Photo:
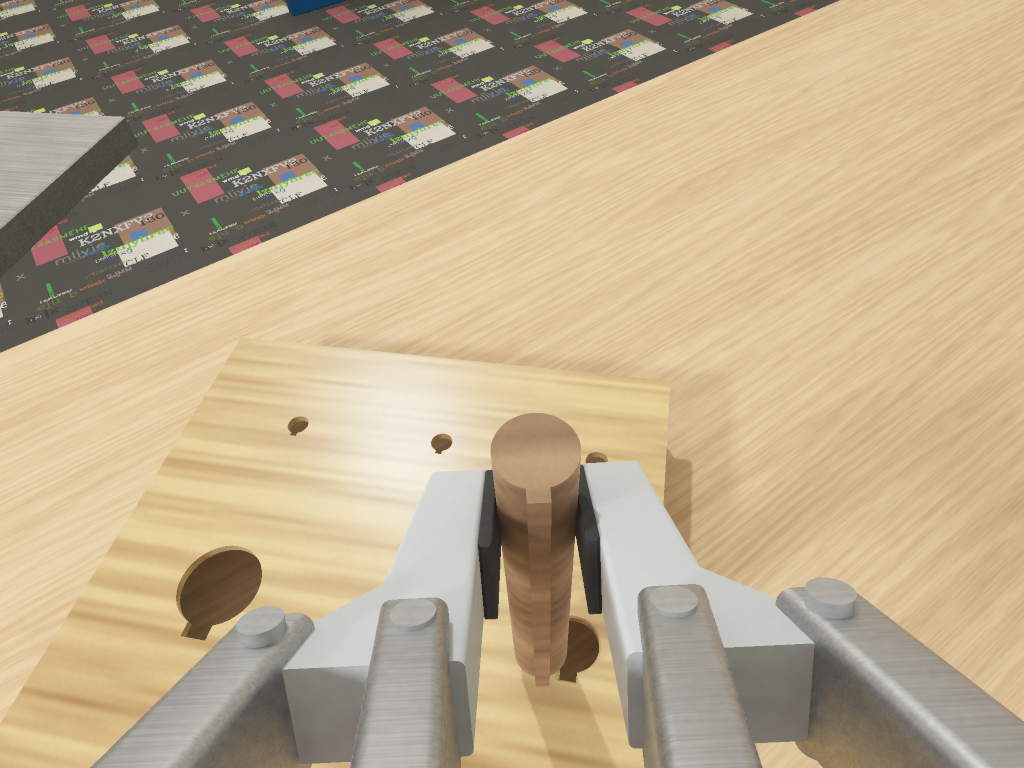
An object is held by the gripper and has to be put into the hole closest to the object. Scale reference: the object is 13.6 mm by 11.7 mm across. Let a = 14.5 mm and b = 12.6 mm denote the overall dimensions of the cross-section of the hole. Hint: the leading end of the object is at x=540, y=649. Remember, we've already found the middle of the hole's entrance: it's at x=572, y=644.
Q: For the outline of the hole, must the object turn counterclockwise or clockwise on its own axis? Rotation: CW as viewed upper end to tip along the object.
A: clockwise
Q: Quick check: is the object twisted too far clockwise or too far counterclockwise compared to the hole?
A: counterclockwise
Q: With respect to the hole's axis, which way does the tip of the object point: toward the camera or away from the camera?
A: away
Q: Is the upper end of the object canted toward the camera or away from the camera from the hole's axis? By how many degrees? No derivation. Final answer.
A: toward, 2 degrees
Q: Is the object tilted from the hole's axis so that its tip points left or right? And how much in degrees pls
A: left, 1 degree
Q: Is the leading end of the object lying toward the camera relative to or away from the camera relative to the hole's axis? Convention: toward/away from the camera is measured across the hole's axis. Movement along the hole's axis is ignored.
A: toward
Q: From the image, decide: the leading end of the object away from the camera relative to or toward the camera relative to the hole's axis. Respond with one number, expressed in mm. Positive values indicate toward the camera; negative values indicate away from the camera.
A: 2.7
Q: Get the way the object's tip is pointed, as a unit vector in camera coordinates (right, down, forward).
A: [0.04, 0.62, 0.78]
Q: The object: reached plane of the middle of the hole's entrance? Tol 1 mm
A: no
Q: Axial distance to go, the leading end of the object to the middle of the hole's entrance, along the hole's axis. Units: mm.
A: 4.5 mm
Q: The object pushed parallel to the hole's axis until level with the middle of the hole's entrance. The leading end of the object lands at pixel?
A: x=541, y=656
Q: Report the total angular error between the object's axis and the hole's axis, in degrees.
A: 3 degrees
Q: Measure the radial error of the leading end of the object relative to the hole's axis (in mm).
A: 7.7 mm
